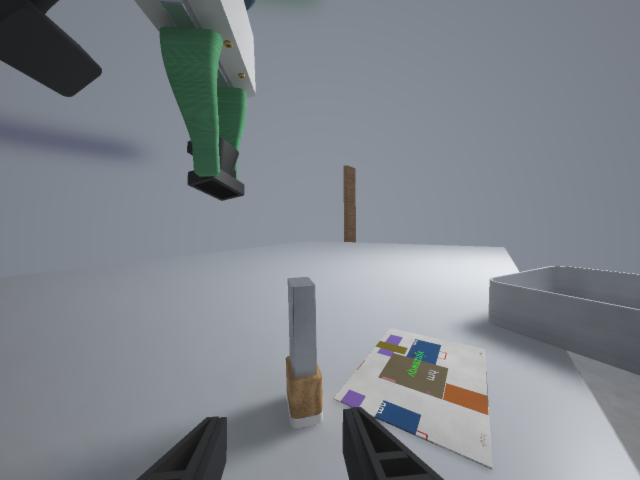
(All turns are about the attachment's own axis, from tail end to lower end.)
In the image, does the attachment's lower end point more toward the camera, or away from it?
Toward
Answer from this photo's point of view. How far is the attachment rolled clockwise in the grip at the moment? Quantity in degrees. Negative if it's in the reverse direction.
-23
